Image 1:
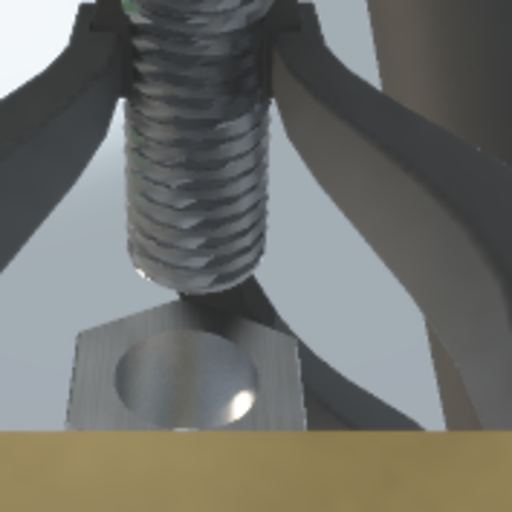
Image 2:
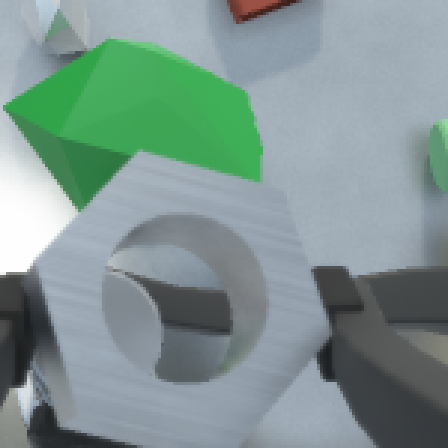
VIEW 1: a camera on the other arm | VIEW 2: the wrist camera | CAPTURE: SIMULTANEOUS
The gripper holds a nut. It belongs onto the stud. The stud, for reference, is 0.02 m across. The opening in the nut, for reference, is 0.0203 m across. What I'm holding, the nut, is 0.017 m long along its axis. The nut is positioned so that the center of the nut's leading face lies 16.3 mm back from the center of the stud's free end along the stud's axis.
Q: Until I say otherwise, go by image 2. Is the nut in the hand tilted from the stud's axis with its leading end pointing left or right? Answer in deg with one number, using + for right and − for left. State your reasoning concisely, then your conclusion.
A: Leading end at (157, 319)
10 mm back along its center line: (173, 306)
If it were straight, that would be at (162, 306)
The difference has a component of 10.5 px right
At about 8.11 px/mm, that's 10.5 / 8.11 = 1.3 mm
Its back end leans asin(1.3 / 10) = 7° that way, so its leading end points left
Final answer: -7
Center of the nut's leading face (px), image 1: (186, 377)
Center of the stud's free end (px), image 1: (196, 246)
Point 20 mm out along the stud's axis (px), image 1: (196, 356)
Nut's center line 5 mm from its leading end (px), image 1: (185, 408)
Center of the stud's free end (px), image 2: (95, 335)
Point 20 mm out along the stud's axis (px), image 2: (99, 312)
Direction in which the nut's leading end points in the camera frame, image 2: [-0.23, 0.34, 0.91]
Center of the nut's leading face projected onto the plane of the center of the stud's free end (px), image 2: (148, 337)
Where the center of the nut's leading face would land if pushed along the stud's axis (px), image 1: (186, 285)

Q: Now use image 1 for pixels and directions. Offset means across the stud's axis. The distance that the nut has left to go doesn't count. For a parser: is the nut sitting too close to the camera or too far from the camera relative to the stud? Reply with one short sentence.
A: It is too close to the camera.

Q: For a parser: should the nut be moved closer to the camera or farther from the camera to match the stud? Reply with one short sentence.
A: It should be moved farther from the camera.
